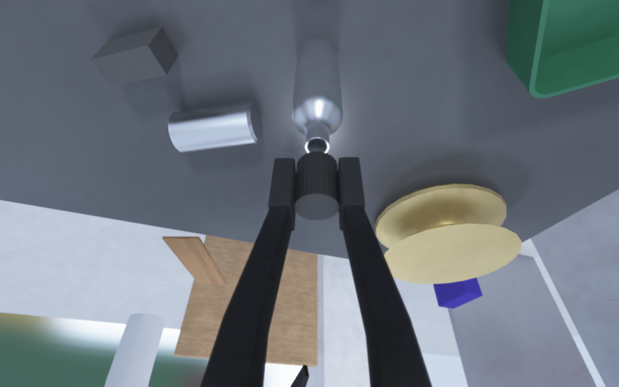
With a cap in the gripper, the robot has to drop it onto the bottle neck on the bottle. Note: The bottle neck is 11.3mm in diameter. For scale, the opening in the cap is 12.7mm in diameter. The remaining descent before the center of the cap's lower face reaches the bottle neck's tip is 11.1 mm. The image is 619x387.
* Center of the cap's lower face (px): (317, 166)
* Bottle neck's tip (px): (317, 147)
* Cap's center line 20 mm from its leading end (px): (316, 203)
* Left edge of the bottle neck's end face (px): (304, 147)
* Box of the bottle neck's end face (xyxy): [304, 137, 329, 156]
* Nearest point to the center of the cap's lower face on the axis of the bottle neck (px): (317, 165)
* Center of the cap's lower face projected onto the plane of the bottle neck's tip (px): (317, 148)
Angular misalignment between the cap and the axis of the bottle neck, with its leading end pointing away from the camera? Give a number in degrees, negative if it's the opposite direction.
0.3
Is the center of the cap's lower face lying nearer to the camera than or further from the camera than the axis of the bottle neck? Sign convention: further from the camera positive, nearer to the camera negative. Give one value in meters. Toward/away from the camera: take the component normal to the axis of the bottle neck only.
0.0007
